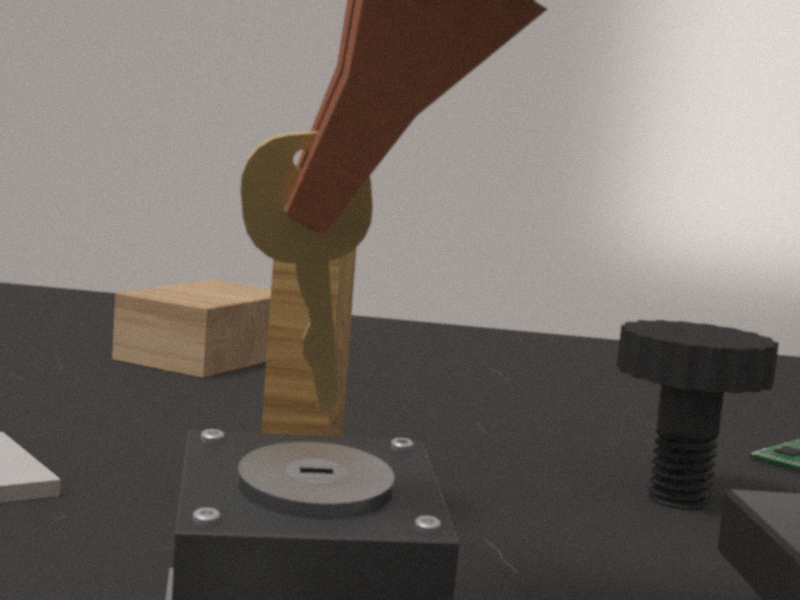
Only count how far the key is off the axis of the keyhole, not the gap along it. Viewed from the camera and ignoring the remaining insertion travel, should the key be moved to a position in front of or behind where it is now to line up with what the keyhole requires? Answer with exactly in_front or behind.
behind
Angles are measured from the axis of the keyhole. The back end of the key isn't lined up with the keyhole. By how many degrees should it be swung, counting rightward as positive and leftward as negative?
+9°
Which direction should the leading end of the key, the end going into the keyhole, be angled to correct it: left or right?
left
